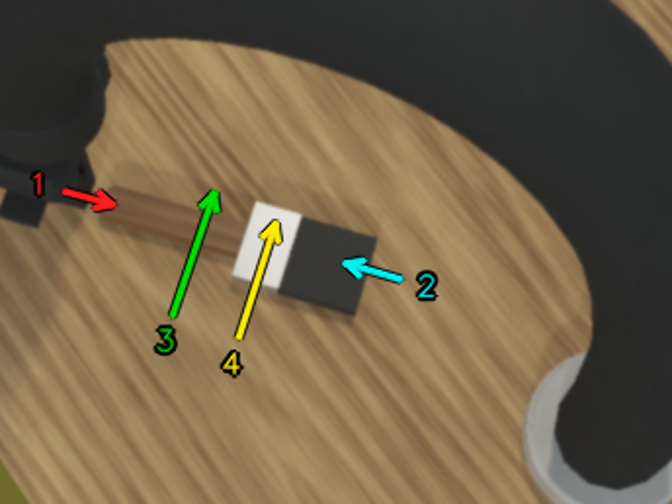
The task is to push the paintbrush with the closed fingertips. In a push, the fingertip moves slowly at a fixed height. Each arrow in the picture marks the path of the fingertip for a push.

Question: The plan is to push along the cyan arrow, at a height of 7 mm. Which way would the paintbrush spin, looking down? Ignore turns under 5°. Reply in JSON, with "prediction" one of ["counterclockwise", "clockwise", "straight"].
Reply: {"prediction": "straight"}
